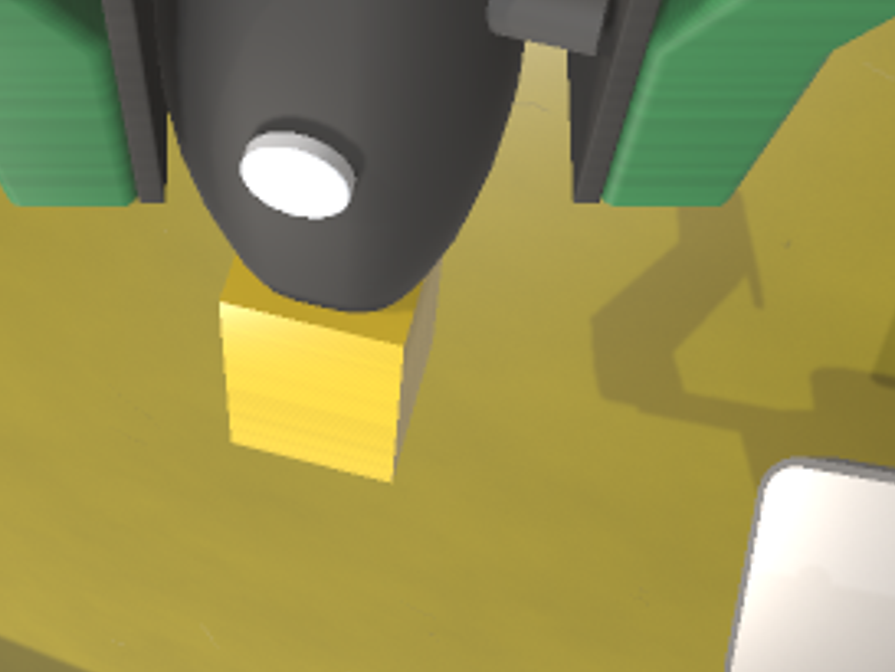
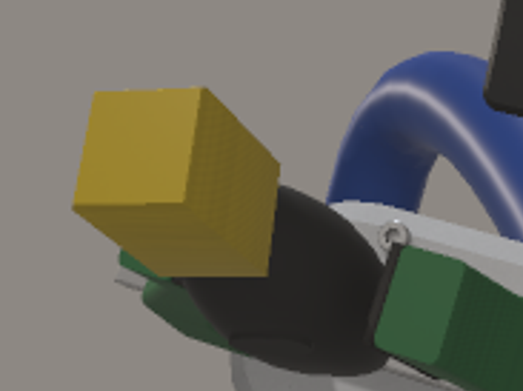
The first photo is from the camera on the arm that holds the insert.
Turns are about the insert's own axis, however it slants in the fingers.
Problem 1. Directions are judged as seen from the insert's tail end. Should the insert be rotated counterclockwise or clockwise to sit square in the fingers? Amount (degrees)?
counterclockwise, 15.6°
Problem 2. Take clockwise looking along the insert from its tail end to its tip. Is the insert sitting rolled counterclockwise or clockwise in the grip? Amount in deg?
clockwise, 15.6°
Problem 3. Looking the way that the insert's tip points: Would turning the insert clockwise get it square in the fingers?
no
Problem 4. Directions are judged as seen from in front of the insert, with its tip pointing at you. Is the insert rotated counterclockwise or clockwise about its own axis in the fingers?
counterclockwise
